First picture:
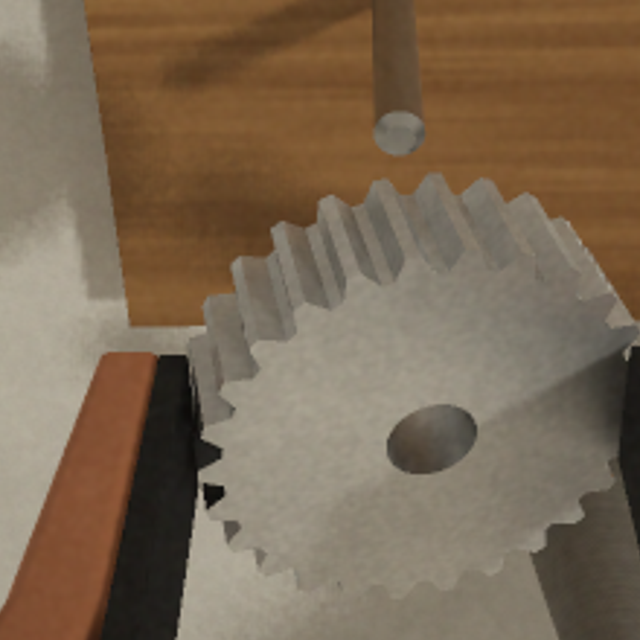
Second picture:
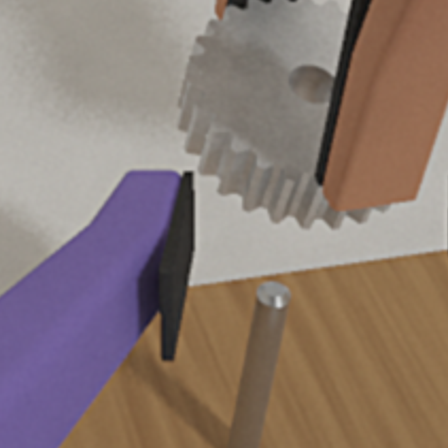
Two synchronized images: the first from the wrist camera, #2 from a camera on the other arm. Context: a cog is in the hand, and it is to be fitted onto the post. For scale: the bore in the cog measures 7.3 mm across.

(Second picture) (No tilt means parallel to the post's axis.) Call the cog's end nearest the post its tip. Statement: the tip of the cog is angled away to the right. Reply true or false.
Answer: false
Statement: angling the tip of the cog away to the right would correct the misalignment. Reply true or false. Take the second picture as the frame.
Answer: true
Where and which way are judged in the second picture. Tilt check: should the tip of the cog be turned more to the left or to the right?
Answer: right
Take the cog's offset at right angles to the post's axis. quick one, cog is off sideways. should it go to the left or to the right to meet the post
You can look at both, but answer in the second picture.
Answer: to the right
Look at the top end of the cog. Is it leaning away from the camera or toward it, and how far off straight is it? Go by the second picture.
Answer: Toward the camera, 11 degrees
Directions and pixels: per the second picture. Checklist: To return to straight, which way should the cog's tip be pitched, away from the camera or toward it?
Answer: The tip should be pitched 11° toward the camera.
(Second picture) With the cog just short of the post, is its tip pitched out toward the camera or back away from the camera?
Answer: Back away from the camera
